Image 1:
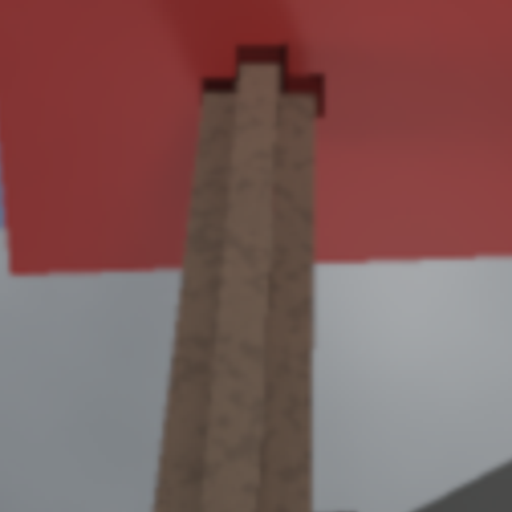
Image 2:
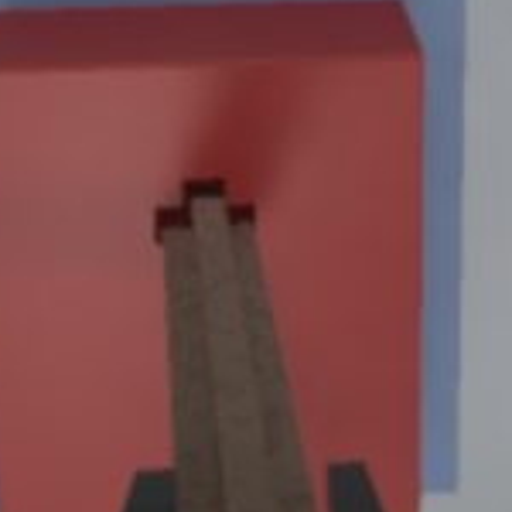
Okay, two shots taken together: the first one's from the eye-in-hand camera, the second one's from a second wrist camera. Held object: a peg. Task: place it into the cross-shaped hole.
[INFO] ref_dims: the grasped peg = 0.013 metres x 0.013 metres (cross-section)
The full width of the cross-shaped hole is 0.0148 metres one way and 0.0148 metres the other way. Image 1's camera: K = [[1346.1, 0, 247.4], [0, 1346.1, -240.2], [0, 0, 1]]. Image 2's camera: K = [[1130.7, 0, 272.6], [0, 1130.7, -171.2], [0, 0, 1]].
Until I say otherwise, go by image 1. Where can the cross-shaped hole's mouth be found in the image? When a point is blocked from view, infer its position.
(263, 98)

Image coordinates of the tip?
(259, 109)

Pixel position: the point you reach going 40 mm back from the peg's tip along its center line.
(240, 406)

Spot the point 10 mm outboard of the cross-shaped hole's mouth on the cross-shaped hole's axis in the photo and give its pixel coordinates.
(267, 149)

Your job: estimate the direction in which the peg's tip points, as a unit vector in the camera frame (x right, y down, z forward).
[0.05, -0.43, 0.90]

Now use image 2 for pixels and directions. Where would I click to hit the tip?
(208, 241)

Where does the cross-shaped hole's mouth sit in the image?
(204, 224)

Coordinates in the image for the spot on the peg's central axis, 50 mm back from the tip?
(240, 479)

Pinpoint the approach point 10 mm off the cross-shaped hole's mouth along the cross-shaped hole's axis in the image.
(202, 265)

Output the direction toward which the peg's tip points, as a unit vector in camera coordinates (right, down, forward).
[-0.12, -0.11, 0.99]

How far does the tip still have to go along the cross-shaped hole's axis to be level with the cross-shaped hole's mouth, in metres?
0.003 m

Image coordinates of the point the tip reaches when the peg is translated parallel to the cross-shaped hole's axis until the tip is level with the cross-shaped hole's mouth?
(208, 228)

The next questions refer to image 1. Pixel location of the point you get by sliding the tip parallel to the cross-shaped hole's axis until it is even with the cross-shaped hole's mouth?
(258, 93)

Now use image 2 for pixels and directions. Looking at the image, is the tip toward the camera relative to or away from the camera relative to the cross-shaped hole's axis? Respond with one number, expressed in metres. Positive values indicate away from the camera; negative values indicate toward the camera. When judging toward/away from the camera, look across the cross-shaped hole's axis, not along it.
0.001

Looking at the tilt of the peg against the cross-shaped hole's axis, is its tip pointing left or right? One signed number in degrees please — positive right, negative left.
-4.6

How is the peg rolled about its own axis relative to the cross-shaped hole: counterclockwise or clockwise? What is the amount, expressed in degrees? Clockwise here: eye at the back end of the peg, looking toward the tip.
clockwise, 0.4°

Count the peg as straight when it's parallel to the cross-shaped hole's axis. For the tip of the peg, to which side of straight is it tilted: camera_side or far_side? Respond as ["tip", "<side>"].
["tip", "far_side"]

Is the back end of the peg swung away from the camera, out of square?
No

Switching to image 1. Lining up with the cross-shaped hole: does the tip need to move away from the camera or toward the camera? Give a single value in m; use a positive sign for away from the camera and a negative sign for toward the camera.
0.001
